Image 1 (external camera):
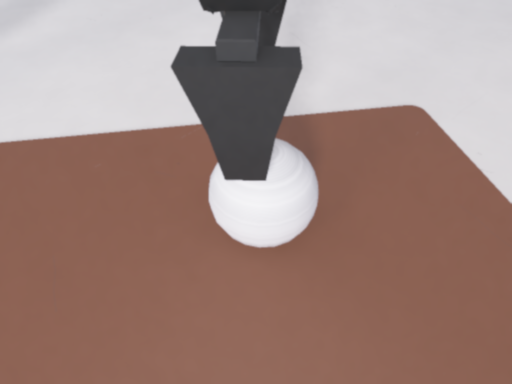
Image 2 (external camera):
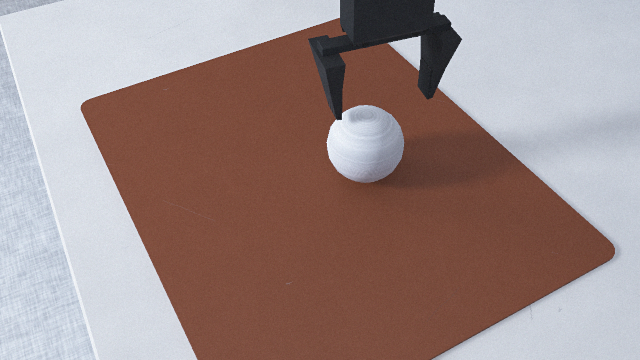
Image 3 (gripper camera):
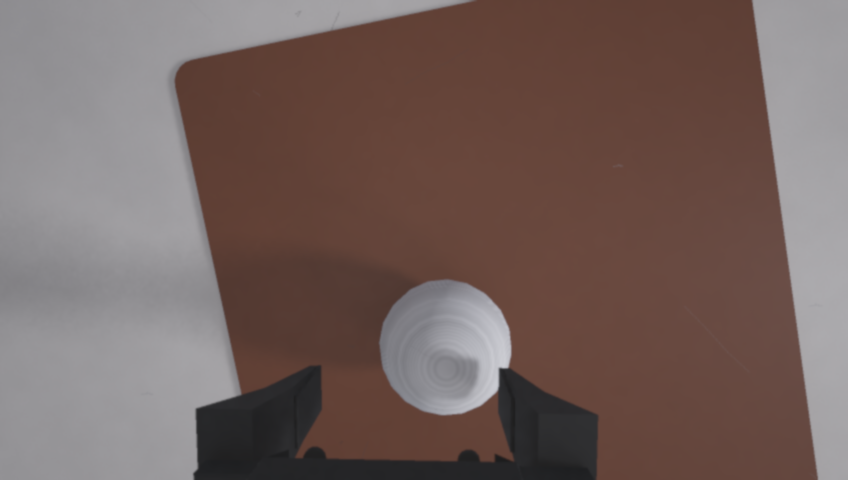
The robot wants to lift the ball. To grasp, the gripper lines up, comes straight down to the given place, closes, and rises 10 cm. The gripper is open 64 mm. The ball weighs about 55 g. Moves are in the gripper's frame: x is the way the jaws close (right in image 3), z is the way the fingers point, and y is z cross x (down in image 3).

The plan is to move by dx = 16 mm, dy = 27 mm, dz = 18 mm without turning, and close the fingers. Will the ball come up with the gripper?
No
